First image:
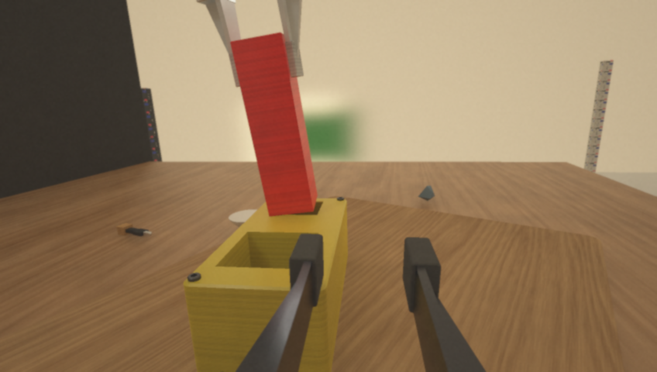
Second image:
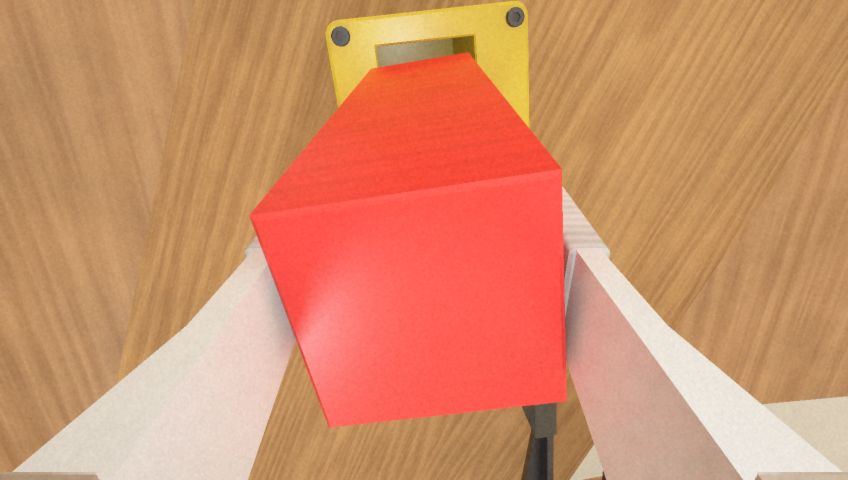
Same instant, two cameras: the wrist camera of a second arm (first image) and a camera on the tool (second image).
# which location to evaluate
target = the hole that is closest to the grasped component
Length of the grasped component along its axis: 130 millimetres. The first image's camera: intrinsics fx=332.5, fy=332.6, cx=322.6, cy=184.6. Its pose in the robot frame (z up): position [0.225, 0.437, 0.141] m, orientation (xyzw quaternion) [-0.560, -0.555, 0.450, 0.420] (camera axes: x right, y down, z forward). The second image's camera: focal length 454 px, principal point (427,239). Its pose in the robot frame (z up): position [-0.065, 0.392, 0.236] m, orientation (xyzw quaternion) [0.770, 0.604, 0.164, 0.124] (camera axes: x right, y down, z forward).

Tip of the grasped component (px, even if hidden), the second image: (426,109)
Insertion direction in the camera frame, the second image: [-0.10, -0.39, 0.92]
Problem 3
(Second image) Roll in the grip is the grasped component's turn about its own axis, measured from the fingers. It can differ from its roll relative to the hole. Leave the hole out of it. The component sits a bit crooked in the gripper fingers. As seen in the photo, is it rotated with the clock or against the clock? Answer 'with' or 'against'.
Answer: against
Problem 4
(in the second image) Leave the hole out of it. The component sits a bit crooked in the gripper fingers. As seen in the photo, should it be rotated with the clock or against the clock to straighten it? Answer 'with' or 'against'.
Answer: with
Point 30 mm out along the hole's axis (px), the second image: (440,100)
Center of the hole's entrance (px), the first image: (299,207)
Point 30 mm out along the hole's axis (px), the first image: (296,173)
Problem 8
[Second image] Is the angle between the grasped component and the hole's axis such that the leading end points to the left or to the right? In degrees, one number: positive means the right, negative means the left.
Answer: 6
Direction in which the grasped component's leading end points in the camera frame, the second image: [0.00, -0.47, 0.89]
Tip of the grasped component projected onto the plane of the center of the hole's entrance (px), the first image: (294,209)
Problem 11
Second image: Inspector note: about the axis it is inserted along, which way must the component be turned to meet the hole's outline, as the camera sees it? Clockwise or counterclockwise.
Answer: clockwise
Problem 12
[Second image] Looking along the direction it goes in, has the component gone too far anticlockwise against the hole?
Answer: Yes
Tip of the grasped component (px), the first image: (294,206)
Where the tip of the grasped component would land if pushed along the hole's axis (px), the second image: (426,108)
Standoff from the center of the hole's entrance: 3.2 mm
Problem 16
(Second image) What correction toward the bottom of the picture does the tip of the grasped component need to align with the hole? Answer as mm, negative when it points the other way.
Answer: -6.0
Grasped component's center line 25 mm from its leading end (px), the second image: (426,125)
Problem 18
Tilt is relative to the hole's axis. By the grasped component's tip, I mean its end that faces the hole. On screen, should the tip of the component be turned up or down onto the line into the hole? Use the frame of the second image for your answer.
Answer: down
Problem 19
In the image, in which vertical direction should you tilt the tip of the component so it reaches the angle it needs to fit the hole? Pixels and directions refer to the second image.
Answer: Down
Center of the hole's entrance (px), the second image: (430,92)
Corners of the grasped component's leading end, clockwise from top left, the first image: (278,201), (316,196), (312,211), (270,216)
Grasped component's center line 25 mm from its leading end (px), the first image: (289,177)
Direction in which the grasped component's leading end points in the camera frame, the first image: [0.16, 0.94, 0.29]
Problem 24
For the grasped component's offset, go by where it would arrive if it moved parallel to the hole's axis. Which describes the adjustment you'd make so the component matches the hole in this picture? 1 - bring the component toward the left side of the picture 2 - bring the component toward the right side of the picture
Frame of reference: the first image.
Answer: 2
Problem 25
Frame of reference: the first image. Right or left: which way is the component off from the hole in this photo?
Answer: It's off to the left.
